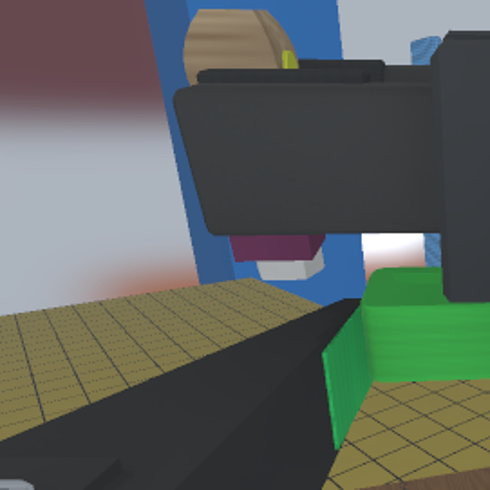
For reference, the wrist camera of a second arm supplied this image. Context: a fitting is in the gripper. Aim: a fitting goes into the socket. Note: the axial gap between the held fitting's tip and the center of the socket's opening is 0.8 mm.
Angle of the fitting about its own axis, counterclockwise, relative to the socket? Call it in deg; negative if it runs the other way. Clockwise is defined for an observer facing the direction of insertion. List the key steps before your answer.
Across its leading end, its midline runs from (256, 275) to (319, 274)
Matched to the socket, that would run from (256, 275) to (319, 274)
So it's rolled about 0°
Answer: 0
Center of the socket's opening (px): (423, 278)
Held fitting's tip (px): (288, 274)
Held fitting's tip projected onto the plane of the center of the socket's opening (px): (288, 278)
